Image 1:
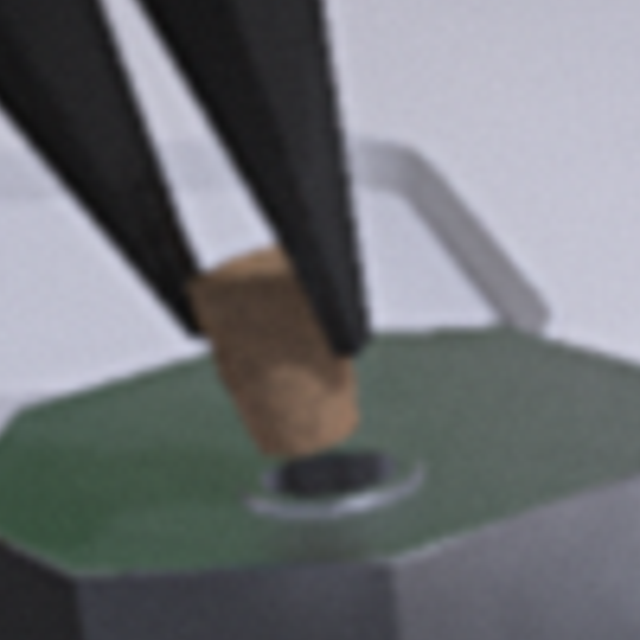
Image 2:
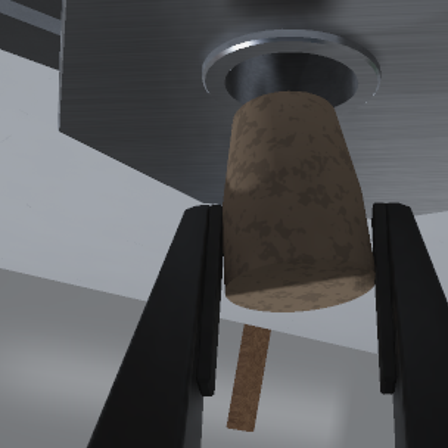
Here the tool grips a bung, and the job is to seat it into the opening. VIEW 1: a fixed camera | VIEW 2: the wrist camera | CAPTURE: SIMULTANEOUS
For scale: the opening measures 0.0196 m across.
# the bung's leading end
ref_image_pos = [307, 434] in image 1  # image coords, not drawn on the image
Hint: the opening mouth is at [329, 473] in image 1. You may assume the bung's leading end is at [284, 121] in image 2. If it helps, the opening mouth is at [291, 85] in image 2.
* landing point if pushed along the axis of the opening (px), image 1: [314, 485]
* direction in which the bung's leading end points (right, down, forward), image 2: [-0.10, -0.96, 0.26]
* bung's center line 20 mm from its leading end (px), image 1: [268, 302]
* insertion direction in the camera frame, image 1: [0.12, 0.93, 0.35]

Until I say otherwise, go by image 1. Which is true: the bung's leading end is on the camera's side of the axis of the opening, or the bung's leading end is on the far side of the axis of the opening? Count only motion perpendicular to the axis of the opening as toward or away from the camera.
camera's side

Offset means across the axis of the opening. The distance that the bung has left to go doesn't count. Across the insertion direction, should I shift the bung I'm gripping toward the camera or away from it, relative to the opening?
I should shift it away from the camera.
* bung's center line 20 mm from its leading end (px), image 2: [297, 254]
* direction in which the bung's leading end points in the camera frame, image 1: [0.27, 0.88, 0.38]
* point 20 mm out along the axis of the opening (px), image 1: [312, 338]

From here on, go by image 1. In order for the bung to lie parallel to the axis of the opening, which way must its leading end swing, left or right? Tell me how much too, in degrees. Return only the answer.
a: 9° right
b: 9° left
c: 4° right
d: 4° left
b
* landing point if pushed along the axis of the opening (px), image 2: [284, 70]

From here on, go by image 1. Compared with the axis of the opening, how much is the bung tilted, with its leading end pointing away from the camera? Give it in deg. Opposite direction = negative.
2

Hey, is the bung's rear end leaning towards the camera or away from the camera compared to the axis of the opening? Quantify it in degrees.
towards, 2°

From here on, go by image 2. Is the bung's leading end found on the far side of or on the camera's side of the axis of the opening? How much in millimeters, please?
camera's side, 4.7 mm

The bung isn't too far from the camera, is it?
No, it isn't.
